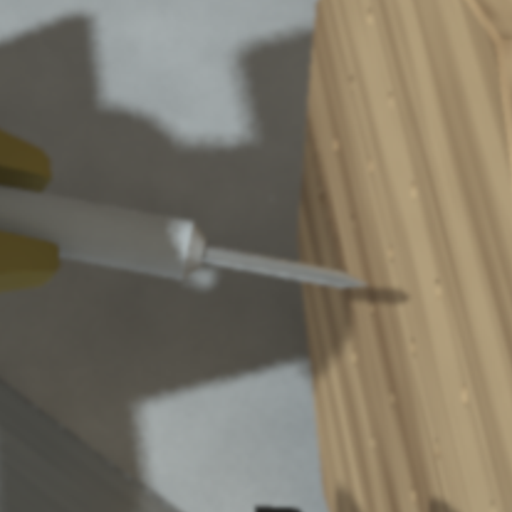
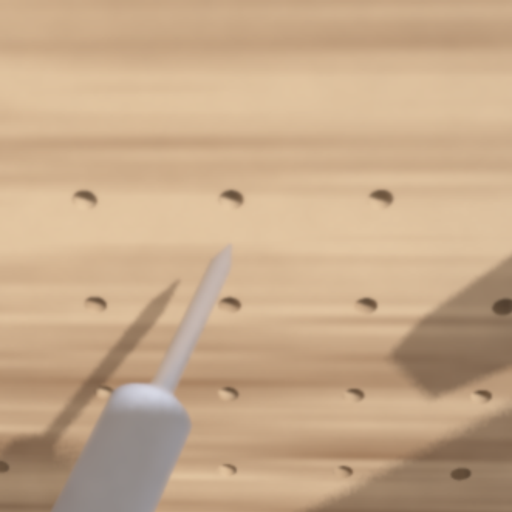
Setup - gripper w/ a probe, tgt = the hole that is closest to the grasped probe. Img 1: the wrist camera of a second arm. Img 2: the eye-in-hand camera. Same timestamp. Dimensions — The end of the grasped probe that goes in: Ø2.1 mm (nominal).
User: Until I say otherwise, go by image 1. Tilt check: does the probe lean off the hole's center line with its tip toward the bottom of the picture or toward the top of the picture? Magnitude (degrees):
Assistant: down, 15 degrees
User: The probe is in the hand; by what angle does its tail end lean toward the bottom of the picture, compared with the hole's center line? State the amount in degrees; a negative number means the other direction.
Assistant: -15
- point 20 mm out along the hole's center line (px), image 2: (229, 346)
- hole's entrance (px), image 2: (231, 199)
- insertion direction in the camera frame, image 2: [0.06, -0.78, 0.63]
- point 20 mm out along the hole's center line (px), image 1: (275, 300)
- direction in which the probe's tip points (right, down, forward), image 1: [0.98, 0.19, -0.07]
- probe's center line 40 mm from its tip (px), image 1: (40, 223)
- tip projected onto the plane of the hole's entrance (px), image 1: (442, 279)
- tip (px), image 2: (230, 244)
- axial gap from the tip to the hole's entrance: 9.2 mm
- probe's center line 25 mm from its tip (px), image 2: (135, 444)
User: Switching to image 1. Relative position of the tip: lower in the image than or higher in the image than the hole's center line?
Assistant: higher
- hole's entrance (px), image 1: (437, 289)
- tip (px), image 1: (367, 284)
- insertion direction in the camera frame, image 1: [0.99, -0.07, 0.09]
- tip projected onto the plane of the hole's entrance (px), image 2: (231, 181)
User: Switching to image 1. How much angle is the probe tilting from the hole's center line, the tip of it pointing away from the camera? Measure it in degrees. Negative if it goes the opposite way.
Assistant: -9
